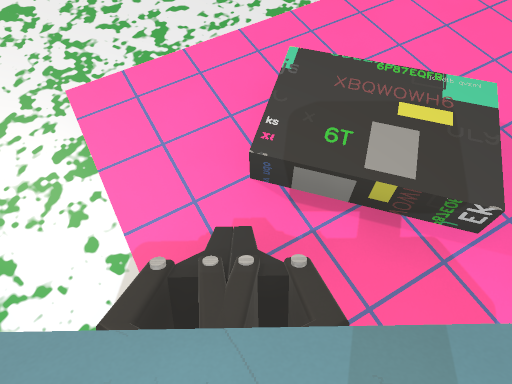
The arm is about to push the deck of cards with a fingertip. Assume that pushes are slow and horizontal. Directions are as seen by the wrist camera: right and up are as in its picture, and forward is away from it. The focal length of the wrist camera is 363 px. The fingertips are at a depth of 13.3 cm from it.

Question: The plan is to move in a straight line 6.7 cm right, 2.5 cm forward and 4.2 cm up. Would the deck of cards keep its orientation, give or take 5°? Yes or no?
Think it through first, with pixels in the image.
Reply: The push goes from (234, 252) to (391, 146).
In the image, it goes mostly right.
The center of mass is at (374, 130).
The push's line passes below the center of mass.
Pushing right, below the center of mass, turns it counterclockwise.
Answer: No

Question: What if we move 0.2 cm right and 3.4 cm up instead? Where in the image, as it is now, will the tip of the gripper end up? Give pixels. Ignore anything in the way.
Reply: (239, 158)

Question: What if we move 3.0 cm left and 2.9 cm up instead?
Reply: (153, 172)
